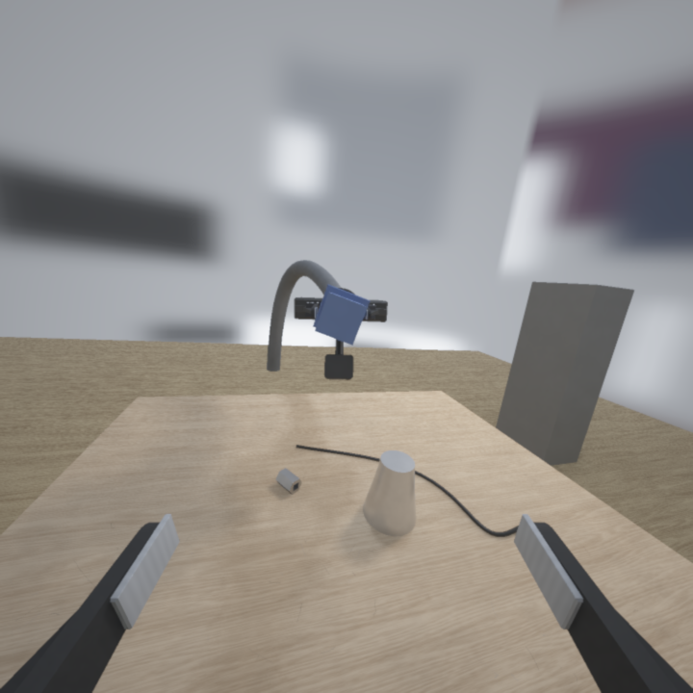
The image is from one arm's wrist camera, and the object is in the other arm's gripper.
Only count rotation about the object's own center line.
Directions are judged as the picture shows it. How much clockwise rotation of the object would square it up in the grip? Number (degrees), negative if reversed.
-18.6
